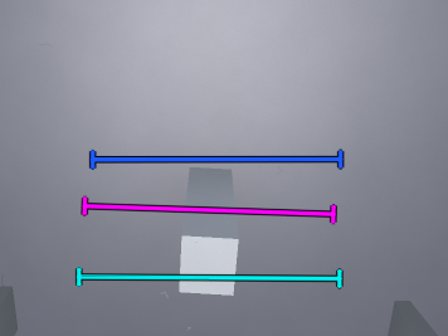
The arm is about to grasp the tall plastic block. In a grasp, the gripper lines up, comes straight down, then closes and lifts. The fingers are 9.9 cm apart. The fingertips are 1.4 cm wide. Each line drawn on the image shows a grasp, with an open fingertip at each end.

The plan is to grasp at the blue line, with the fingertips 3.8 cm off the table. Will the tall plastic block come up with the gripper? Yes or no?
No
